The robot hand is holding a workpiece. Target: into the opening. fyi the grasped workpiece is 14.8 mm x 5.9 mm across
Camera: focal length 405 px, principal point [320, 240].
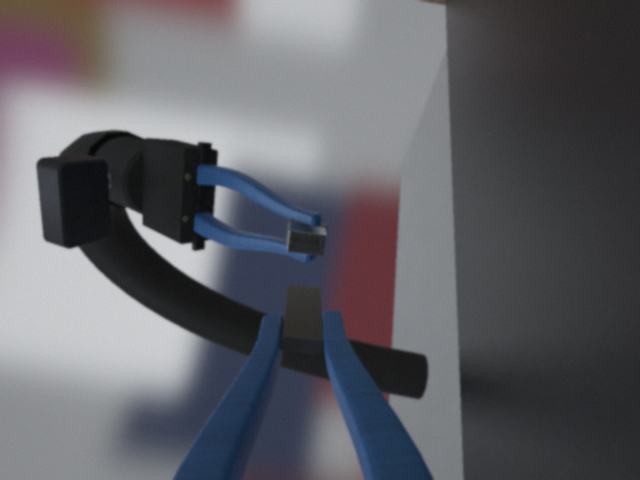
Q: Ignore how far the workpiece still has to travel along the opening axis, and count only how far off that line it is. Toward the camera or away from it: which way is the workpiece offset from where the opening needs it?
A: Away
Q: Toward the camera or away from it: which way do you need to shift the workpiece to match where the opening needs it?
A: Toward
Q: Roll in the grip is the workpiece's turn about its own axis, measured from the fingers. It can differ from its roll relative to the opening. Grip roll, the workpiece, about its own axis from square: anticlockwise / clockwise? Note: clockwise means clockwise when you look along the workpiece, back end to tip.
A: clockwise
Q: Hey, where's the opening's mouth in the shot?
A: [306, 243]
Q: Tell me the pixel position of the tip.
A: [303, 291]
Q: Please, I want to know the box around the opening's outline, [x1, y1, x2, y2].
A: [290, 234, 322, 252]
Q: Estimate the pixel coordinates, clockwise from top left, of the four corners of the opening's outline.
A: [292, 234], [322, 238], [320, 252], [290, 249]
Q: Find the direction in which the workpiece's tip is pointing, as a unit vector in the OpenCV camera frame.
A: [-0.03, -0.28, 0.96]
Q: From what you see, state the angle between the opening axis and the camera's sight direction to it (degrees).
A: 17 degrees
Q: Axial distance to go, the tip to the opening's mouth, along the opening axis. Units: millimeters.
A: 69.0 mm
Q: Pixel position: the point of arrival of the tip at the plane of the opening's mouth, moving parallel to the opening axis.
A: [304, 247]
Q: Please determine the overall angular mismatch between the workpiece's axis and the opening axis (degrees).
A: 0 degrees
